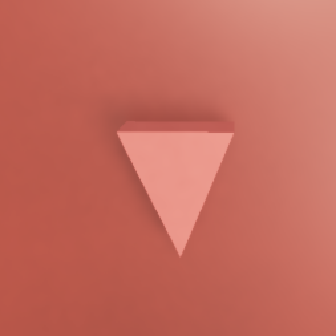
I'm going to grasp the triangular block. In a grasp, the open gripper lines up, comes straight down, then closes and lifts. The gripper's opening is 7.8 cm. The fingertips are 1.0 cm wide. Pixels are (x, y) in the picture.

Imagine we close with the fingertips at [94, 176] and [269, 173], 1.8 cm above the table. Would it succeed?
Yes
